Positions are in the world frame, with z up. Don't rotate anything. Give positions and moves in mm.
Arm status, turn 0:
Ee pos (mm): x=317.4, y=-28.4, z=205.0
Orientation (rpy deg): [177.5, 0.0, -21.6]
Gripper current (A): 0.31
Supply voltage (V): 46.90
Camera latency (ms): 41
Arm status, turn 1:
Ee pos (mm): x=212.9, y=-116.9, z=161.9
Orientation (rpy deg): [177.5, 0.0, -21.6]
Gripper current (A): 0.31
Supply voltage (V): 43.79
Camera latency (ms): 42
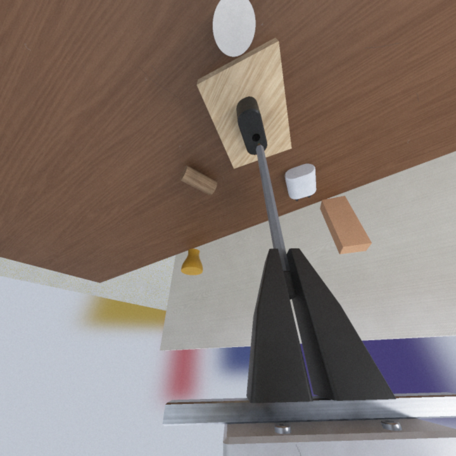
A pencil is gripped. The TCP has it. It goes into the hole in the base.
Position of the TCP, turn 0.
x=317.4, y=-28.4, z=205.0
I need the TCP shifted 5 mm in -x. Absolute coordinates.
x=207.9, y=-116.9, z=161.9
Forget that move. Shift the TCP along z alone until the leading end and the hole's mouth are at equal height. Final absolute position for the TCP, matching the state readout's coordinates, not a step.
x=212.9, y=-116.9, z=157.5
